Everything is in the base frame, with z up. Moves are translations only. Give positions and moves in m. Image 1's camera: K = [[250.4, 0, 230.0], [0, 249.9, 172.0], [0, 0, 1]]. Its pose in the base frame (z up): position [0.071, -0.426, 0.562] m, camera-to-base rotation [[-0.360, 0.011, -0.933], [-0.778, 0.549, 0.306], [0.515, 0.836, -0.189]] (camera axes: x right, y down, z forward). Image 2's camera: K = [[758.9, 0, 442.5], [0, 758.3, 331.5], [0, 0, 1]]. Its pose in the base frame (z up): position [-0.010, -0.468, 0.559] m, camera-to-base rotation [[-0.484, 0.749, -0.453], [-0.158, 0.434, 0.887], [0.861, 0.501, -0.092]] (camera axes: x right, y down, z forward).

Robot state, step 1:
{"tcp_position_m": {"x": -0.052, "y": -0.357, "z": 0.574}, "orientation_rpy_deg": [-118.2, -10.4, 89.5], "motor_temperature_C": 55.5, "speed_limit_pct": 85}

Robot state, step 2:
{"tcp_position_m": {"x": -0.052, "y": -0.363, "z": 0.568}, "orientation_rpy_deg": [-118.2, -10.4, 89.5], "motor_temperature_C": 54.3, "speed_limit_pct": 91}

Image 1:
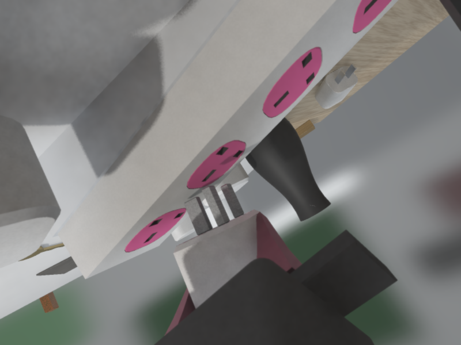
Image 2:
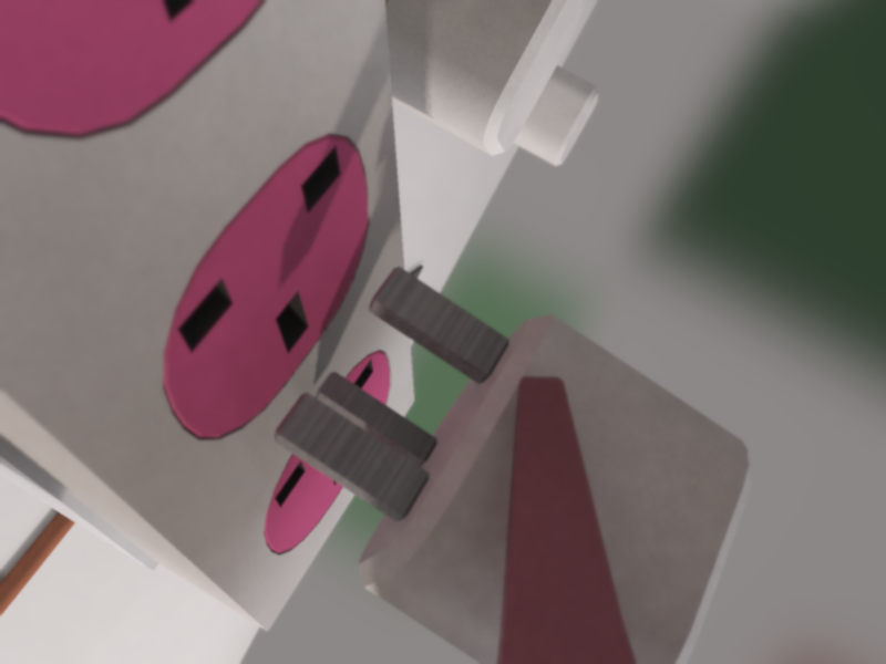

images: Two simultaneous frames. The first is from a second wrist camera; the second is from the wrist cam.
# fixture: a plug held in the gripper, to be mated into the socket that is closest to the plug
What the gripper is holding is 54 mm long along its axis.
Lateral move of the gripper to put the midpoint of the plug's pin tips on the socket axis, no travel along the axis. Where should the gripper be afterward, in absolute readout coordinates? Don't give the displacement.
{"x": -0.052, "y": -0.379, "z": 0.565}

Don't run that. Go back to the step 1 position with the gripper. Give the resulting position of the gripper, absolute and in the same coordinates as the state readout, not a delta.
{"x": -0.052, "y": -0.357, "z": 0.574}

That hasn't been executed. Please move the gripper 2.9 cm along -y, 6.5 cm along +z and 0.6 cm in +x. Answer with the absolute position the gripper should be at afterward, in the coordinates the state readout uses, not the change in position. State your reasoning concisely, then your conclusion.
Now at {"x": -0.052, "y": -0.363, "z": 0.568}
Move by {"x": 0.006, "y": -0.029, "z": 0.065}
x: -0.052 + 0.006 = -0.046
y: -0.363 - 0.029 = -0.392
z: 0.568 + 0.065 = 0.633
Final answer: {"x": -0.046, "y": -0.392, "z": 0.633}
